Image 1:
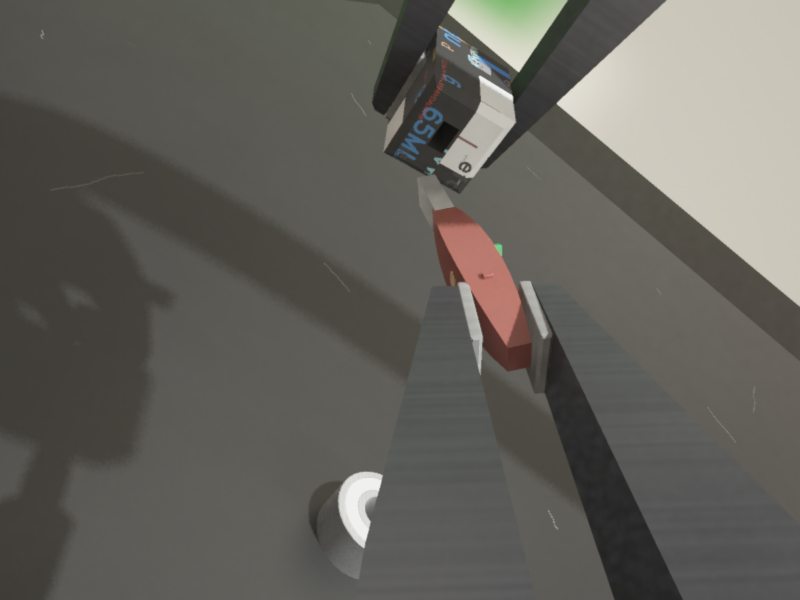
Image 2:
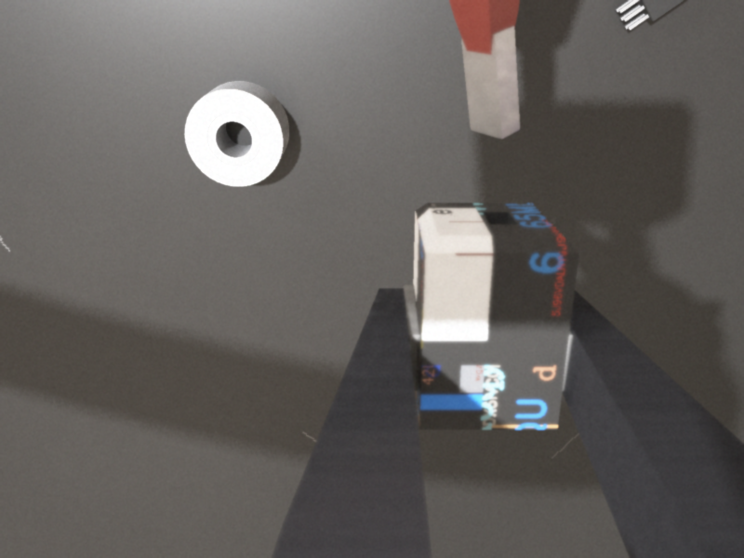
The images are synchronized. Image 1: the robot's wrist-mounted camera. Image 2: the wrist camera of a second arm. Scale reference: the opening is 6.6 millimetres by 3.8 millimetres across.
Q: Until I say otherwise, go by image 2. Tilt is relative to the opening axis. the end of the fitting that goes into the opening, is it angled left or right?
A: right
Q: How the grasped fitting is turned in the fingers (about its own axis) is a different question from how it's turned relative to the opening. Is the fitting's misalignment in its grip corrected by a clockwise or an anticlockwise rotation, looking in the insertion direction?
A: Clockwise
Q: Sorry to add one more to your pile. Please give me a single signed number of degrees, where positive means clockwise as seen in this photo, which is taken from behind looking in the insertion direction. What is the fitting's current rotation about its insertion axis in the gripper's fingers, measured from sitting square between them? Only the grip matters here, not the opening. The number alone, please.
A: -5
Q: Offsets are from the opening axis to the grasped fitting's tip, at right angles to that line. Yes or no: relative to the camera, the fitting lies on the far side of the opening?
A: Yes
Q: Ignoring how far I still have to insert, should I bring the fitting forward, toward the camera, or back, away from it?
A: I should bring it forward.
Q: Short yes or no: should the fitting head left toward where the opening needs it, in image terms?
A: No
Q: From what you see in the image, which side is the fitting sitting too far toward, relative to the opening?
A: The left
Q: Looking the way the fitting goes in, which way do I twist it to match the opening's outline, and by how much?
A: Clockwise, 35°
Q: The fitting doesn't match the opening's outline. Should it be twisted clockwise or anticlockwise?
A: clockwise
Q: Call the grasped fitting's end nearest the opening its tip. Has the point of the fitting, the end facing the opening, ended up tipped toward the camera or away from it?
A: Away from it
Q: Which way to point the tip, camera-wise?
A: Toward the camera.
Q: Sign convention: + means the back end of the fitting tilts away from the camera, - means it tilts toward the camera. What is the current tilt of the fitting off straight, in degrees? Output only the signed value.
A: -15
